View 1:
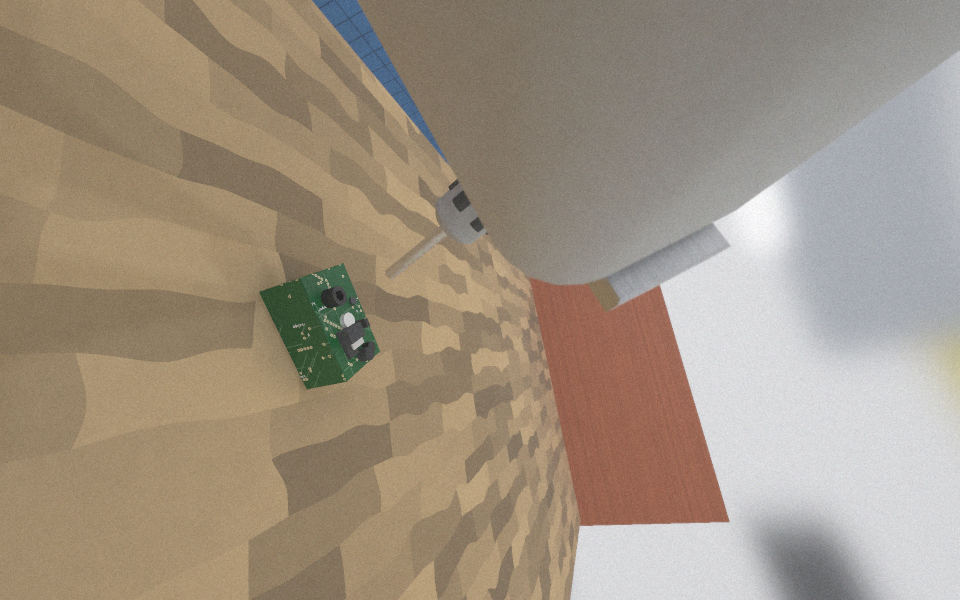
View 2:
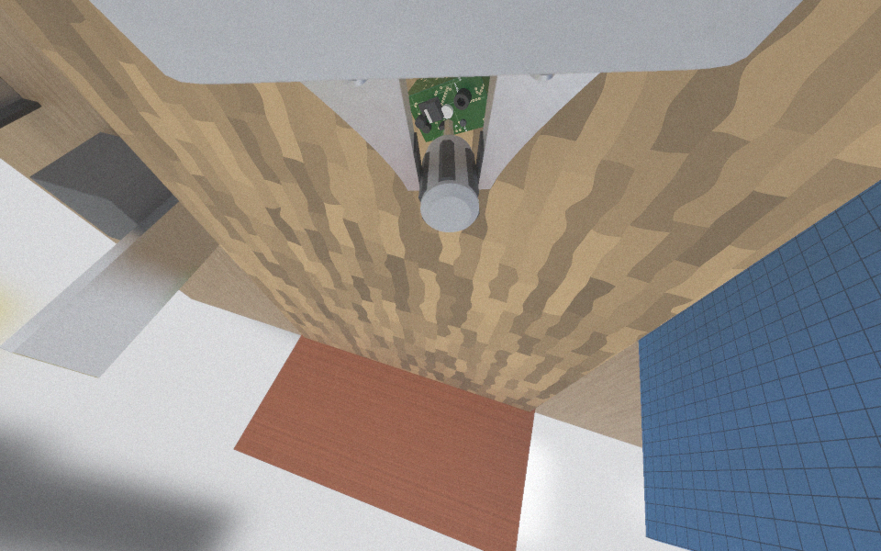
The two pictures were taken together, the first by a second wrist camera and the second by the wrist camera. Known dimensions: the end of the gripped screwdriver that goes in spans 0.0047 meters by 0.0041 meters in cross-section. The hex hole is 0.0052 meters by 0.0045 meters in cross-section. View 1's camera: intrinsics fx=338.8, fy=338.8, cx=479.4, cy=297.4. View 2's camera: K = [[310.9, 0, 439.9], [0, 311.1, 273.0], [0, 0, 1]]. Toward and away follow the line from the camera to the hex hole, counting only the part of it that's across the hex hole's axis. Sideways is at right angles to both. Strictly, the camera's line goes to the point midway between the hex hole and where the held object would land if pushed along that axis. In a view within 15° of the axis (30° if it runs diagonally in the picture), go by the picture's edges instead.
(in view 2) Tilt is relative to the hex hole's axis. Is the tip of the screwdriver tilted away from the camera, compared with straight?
Yes
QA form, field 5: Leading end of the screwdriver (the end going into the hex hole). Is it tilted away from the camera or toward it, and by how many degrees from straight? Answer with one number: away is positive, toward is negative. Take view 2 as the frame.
16°
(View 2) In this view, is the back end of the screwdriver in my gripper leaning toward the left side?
No
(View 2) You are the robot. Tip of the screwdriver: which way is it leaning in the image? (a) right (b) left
b
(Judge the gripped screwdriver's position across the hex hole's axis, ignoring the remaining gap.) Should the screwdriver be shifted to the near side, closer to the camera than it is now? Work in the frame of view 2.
No
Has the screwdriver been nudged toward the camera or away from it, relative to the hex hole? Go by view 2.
Toward it
